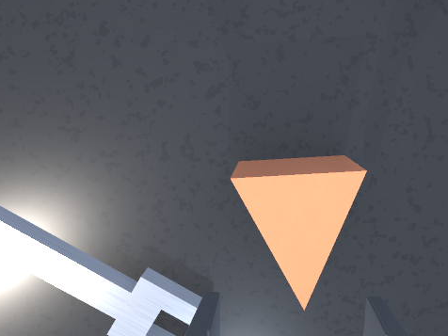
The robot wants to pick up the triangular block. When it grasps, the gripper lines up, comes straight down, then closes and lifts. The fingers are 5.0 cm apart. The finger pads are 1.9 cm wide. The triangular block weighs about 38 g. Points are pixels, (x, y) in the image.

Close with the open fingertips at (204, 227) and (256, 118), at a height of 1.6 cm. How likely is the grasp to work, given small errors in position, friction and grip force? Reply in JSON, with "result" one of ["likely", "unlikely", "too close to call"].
{"result": "too close to call"}
